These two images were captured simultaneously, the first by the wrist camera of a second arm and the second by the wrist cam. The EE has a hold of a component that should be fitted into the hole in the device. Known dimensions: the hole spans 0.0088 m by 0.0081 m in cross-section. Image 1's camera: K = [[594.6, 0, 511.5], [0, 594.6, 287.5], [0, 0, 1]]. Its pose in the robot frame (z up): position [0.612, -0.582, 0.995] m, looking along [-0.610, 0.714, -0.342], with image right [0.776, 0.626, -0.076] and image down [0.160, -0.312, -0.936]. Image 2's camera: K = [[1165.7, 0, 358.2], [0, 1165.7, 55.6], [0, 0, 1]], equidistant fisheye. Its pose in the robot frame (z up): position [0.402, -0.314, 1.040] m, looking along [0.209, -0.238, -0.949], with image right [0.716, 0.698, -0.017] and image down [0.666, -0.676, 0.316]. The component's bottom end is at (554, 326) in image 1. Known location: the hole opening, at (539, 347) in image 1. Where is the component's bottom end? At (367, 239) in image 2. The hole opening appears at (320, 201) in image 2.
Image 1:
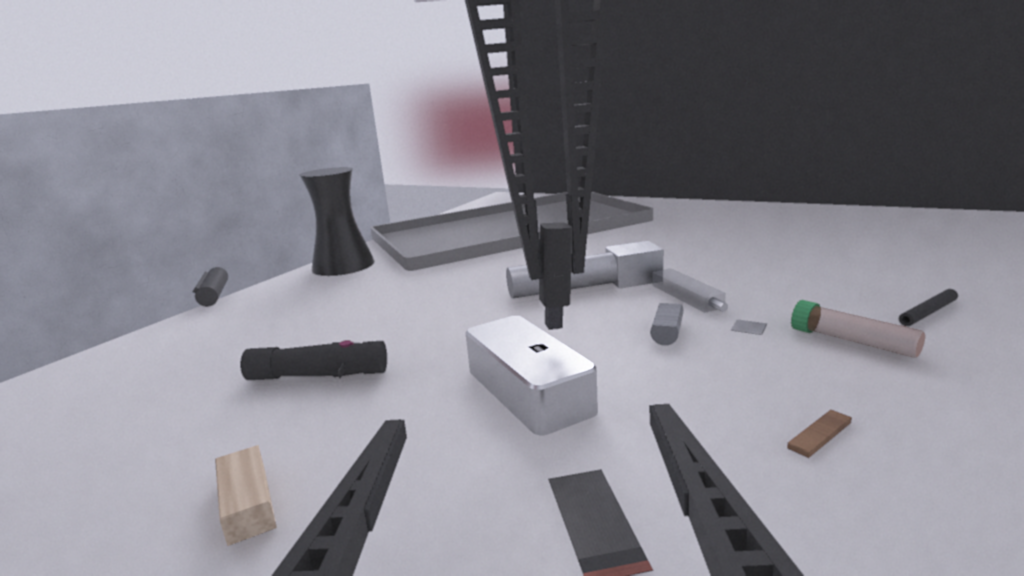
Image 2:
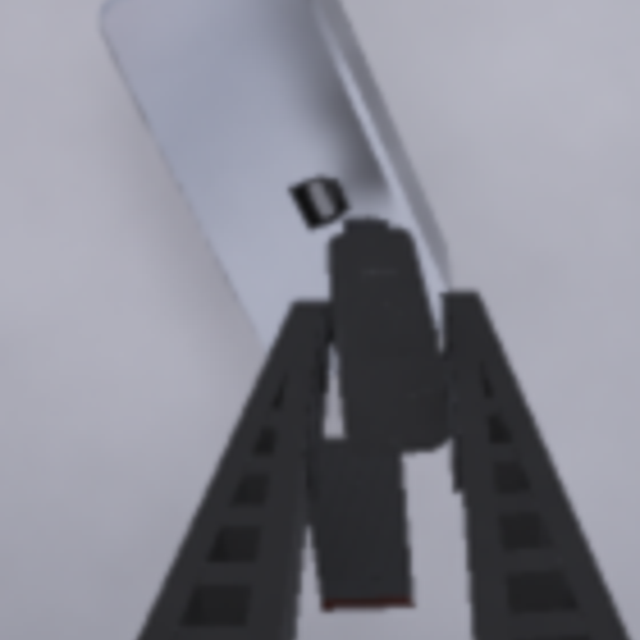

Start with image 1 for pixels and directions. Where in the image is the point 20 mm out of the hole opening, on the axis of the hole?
(536, 309)

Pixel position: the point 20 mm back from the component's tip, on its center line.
(554, 286)

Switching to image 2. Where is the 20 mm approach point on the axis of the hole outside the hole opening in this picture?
(314, 260)

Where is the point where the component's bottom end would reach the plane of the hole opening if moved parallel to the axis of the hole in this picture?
(367, 209)

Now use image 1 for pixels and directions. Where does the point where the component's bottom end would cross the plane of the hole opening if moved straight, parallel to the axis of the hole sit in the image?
(555, 347)

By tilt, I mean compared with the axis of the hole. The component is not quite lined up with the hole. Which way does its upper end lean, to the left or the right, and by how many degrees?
To the right, 4°

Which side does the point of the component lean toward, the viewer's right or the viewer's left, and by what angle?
The viewer's left, 4°

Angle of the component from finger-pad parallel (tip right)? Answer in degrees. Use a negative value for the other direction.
-5

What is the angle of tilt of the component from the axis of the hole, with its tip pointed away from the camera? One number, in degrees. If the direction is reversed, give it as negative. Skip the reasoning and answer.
-4

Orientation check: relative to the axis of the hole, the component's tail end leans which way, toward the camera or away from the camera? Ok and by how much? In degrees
Away, 4°

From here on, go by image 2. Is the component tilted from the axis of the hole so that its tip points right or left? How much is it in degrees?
Left, 4°

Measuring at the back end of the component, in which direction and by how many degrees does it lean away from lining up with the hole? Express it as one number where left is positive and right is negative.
-4°
